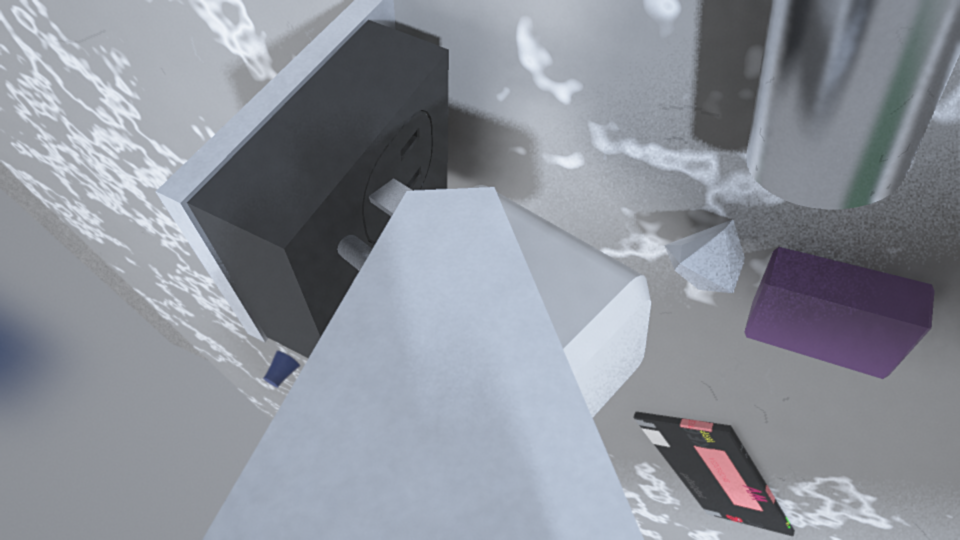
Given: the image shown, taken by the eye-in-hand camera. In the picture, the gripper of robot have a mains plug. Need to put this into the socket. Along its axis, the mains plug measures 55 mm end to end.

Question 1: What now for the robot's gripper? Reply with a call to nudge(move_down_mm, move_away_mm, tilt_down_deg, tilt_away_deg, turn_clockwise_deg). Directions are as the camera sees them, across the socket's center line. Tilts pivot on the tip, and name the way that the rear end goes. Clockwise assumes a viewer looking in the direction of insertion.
nudge(-12.0, 15.9, -8, 22, -1)
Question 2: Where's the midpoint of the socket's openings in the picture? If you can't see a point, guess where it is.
(400, 178)
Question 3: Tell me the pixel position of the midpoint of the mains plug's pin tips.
(370, 227)
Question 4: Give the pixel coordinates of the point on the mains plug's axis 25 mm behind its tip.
(454, 289)
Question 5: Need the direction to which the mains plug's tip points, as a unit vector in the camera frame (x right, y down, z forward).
[-0.70, -0.48, 0.54]
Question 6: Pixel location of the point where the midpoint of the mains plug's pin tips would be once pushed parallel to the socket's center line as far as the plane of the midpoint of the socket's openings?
(350, 218)
